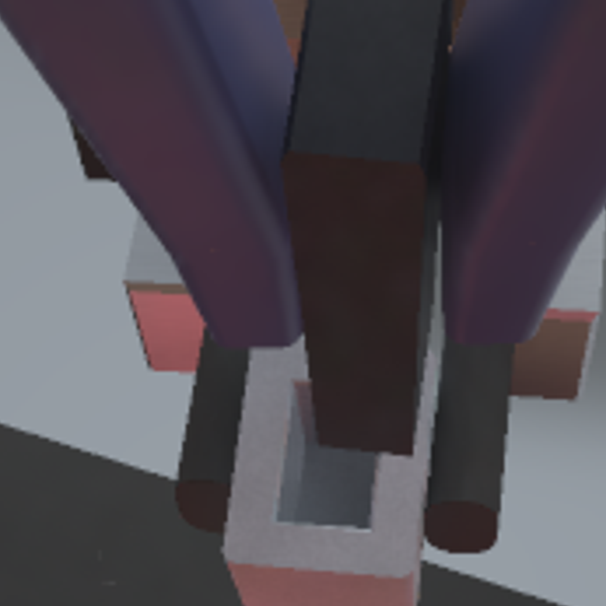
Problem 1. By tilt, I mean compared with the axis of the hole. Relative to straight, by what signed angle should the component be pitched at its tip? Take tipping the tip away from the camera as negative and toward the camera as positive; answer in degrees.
+4°
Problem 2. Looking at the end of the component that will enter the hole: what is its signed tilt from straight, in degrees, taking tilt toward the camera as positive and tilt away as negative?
-4°
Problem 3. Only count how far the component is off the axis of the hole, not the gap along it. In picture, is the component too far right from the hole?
Yes
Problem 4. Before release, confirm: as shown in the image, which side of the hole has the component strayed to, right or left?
Right
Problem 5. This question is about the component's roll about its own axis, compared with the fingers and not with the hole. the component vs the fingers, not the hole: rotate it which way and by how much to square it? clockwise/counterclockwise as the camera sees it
counterclockwise, 8°
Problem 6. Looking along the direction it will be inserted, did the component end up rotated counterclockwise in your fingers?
No
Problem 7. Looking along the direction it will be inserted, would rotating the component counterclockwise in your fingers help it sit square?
Yes
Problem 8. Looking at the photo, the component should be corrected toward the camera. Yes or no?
No
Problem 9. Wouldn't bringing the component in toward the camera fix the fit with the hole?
No
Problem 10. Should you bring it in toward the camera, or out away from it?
Out away from it
